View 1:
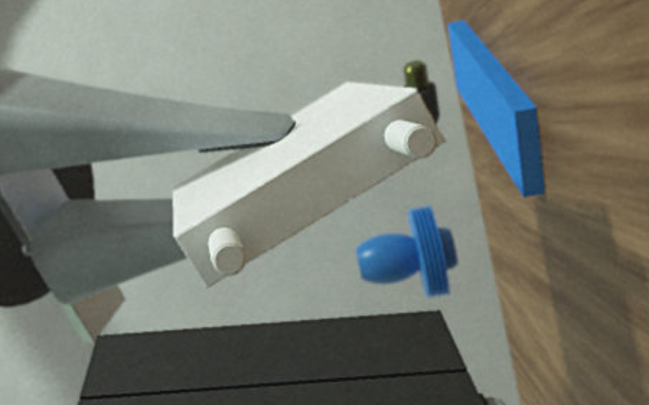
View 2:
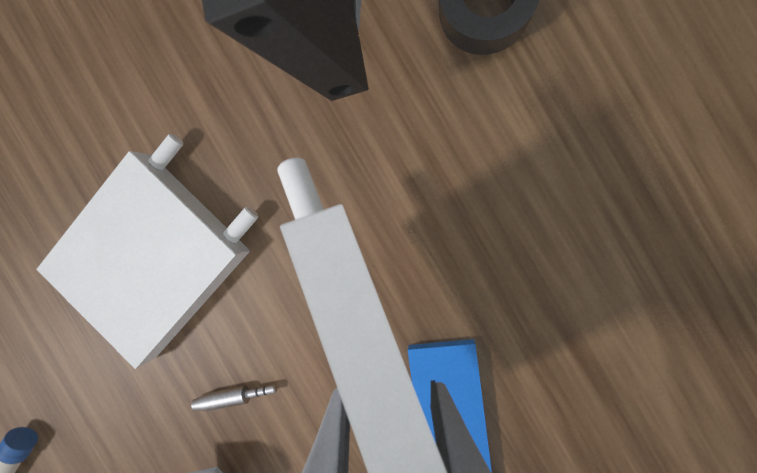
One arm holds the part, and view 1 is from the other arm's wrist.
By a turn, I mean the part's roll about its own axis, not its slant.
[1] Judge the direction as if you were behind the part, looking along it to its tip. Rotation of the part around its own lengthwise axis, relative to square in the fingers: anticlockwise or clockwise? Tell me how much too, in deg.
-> clockwise, 6°
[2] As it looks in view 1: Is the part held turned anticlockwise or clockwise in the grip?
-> anticlockwise
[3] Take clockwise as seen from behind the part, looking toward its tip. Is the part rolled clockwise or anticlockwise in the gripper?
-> clockwise
